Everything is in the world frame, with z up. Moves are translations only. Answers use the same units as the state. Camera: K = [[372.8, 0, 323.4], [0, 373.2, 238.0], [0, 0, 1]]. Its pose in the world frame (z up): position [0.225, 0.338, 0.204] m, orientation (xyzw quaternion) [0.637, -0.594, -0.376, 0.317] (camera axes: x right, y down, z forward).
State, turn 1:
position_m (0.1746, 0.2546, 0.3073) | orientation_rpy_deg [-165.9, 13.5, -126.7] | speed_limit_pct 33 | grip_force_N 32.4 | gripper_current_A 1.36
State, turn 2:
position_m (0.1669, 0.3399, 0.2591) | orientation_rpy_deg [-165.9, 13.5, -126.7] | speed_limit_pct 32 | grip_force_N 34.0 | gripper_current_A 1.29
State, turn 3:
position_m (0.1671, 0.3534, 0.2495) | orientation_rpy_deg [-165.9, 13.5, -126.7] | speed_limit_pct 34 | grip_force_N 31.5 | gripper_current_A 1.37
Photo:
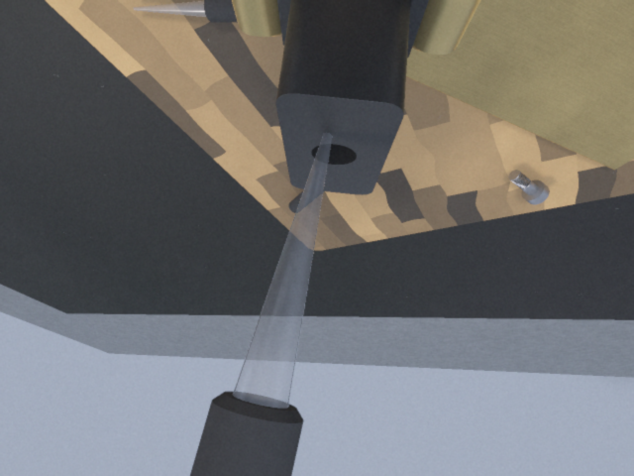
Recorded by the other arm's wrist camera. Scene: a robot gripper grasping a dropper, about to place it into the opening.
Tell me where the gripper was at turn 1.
(0.1746, 0.2546, 0.3073)
